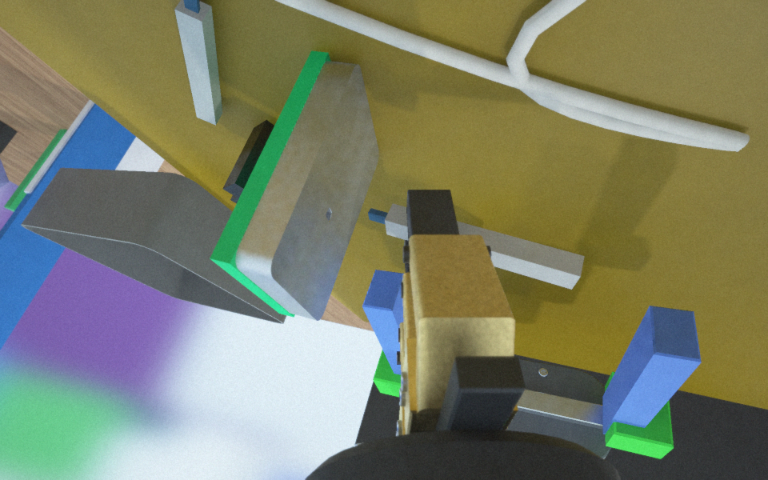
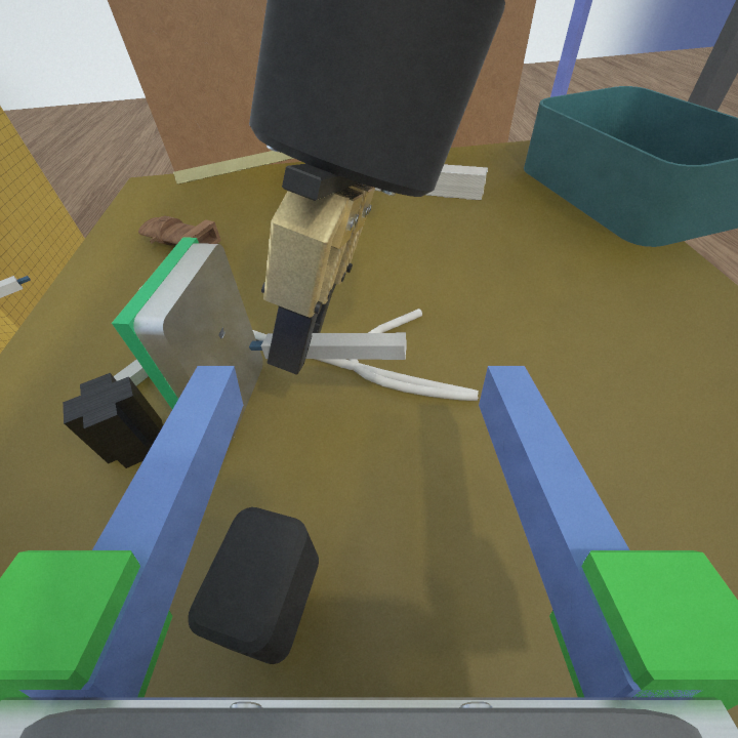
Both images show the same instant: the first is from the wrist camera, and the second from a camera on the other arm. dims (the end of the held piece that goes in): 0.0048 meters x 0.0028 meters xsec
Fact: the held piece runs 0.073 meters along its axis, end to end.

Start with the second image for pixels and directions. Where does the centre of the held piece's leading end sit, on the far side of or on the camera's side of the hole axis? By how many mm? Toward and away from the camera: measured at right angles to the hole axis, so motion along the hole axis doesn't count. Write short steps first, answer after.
The second image: leading end at (251, 345), hole at (222, 333)
The first image: leading end at (370, 213), hole at (329, 214)
Let g be the gap along the axis, d the offset away from the second image's camera, and s the offset downward in the second image
s ≈ 5.0 mm
In the second image it looks 13.3 mm out along the axis: 0.89 g + 0.46 d - 0.01 s = 13.3
In the first image it looks -3.4 mm across the axis (down is positive): -0.94 d - 0.33 s = -3.4
Solving: g = 14.0 mm, d = 1.9 mm
Answer: Far side, 1.9 mm
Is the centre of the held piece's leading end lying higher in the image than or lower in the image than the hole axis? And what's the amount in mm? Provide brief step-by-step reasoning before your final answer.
Leading end at (251, 345), hole at (222, 333)
Gap along the axis ≈ 14.0 mm
Pushed straight in, it lands at (223, 344)
Its miss has a component of 10.4 px down in the image
Scale that way ≈ 2.1 px/mm
Offset = 10.4 / 2.1 = 5.0 mm
Answer: Lower, 5.0 mm
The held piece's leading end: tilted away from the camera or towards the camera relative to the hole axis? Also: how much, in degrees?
Away, 3°
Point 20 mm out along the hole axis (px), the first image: (380, 225)
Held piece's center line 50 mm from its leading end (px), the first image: (506, 252)
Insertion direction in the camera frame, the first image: [-0.95, -0.21, 0.24]
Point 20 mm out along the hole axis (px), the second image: (262, 336)
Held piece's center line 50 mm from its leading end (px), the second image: (354, 346)
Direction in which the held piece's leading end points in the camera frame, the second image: [-0.98, -0.01, 0.19]
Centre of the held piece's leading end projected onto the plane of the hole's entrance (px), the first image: (334, 206)
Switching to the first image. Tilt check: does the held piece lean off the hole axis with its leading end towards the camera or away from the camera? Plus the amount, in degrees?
Away, 2°
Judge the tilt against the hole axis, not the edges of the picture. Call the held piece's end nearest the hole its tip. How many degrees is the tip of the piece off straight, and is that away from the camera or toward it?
2°, away from the camera
